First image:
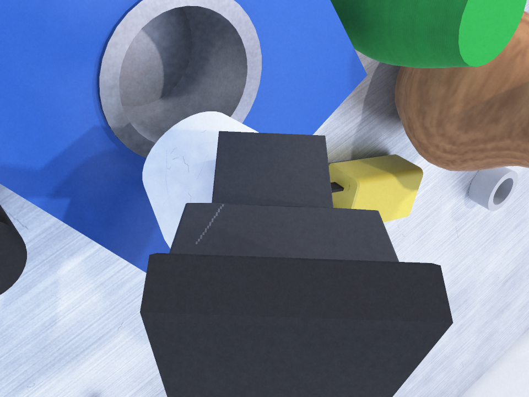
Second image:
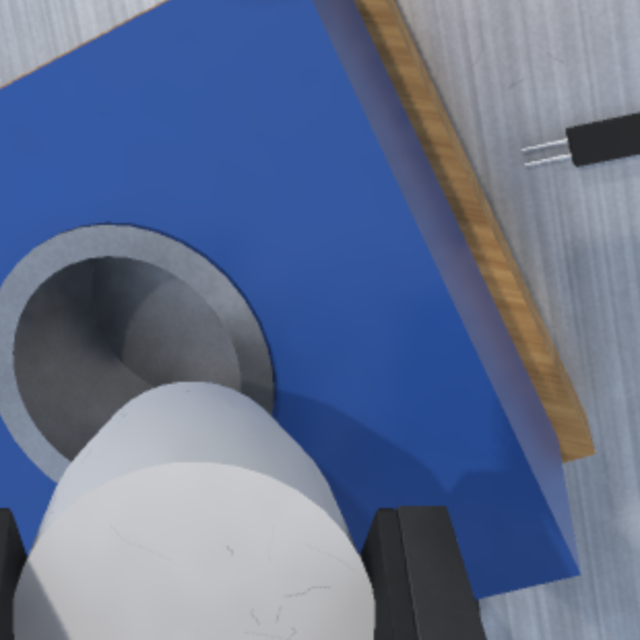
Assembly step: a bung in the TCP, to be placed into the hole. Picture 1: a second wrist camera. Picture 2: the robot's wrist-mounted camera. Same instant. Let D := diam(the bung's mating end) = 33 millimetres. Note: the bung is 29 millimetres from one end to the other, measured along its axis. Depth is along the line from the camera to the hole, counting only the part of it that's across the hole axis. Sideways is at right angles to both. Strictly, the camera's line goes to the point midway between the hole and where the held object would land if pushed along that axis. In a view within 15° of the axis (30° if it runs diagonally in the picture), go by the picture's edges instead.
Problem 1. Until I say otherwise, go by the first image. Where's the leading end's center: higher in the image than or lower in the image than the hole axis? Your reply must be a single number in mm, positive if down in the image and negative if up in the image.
+13.9
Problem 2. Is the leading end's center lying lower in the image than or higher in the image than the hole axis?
lower
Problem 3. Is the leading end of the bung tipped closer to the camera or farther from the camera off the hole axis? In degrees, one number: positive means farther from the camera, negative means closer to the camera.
-15
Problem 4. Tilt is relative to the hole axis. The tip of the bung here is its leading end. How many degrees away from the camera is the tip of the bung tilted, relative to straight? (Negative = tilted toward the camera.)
-15°
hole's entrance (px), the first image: (187, 80)
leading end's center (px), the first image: (191, 157)
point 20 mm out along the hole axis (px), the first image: (232, 109)
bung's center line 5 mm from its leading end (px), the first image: (203, 170)
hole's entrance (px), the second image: (122, 373)
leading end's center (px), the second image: (191, 478)
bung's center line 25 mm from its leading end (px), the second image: (193, 604)
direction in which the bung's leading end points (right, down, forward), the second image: [0.00, -0.15, 0.99]
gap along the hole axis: 10.4 mm
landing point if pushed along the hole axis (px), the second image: (213, 439)
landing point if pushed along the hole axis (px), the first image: (171, 140)
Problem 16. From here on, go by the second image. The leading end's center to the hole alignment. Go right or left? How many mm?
left, 15.3 mm
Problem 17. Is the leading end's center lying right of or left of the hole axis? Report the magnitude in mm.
right, 15.3 mm
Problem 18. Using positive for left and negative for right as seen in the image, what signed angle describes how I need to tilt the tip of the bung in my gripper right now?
-13°
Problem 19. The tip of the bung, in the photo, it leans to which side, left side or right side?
left
